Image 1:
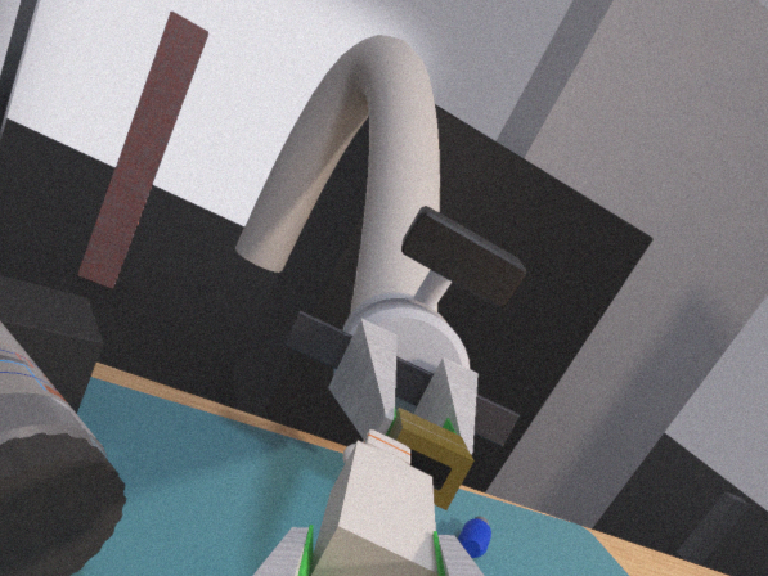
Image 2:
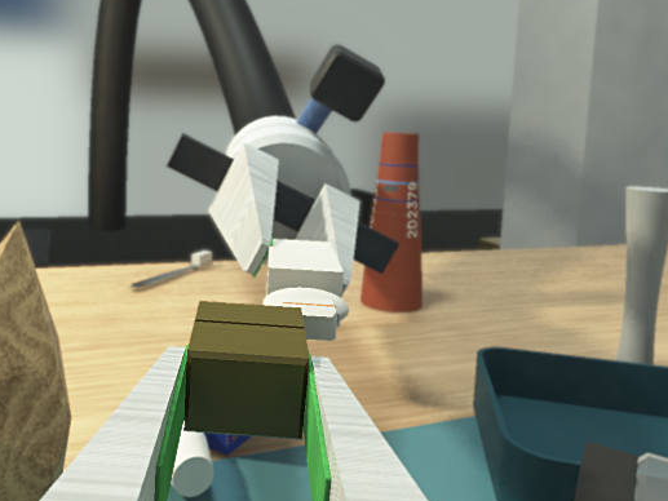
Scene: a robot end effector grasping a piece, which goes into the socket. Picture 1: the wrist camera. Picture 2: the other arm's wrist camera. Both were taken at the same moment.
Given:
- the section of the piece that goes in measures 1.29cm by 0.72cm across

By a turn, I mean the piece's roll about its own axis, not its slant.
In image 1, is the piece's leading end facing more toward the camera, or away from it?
Away

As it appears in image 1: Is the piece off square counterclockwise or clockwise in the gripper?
Clockwise

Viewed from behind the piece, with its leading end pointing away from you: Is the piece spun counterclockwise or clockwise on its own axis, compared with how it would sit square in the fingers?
Clockwise

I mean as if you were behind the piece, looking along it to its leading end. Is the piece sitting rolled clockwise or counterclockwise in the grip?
Clockwise
